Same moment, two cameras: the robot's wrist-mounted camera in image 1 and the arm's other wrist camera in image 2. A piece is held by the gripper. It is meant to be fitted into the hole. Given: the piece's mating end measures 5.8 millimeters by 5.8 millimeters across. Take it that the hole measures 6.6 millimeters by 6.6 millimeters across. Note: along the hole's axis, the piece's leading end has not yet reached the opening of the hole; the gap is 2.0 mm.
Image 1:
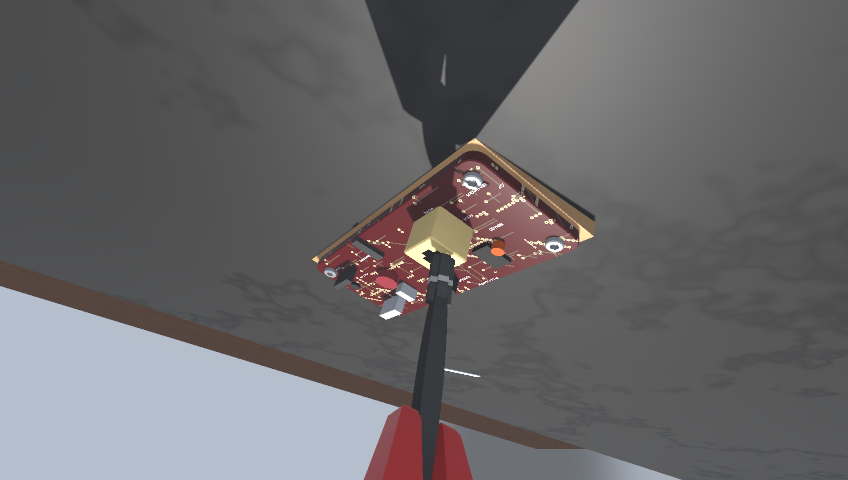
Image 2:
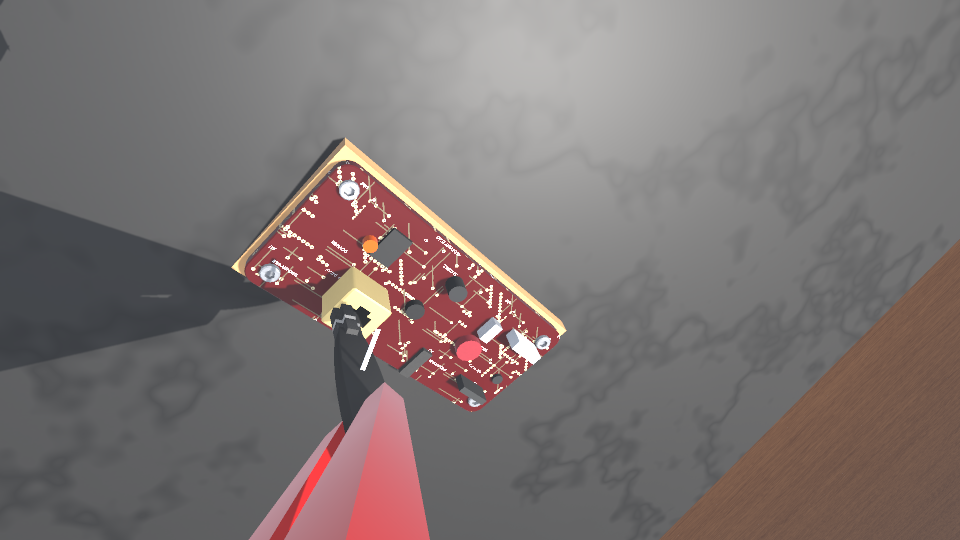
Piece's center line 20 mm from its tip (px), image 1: x=434, y=332
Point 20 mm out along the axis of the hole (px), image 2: x=361, y=370

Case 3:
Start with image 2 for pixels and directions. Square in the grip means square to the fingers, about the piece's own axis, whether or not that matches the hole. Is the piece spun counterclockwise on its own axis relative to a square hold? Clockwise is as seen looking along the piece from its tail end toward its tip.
Yes
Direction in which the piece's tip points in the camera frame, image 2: [-0.35, -0.41, 0.84]
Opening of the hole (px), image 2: x=357, y=317

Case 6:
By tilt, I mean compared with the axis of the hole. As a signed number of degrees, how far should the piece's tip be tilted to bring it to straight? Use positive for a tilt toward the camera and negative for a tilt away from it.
+6°

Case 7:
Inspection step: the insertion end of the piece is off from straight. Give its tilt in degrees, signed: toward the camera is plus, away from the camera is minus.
-6°
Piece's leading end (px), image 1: x=443, y=258
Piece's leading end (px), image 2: x=342, y=313

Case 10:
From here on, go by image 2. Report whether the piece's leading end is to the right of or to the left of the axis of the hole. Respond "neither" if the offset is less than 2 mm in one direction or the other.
Left

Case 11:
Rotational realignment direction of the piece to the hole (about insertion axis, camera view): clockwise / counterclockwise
clockwise
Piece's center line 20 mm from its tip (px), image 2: x=353, y=357
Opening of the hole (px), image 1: x=434, y=257
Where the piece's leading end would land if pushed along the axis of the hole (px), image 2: x=342, y=308
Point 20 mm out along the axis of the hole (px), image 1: x=415, y=324
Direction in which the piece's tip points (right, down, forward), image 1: [0.14, -0.84, 0.52]
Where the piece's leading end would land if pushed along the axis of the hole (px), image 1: x=444, y=252

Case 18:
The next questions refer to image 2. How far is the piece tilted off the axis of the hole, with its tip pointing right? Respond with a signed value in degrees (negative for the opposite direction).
-6

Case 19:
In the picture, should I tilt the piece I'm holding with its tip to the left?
No

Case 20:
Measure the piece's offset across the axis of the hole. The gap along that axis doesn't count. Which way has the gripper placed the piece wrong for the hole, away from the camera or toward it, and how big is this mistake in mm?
Toward the camera, 3.0 mm.

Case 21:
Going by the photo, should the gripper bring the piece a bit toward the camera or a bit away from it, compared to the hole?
A bit away from the camera, 3.0 mm.
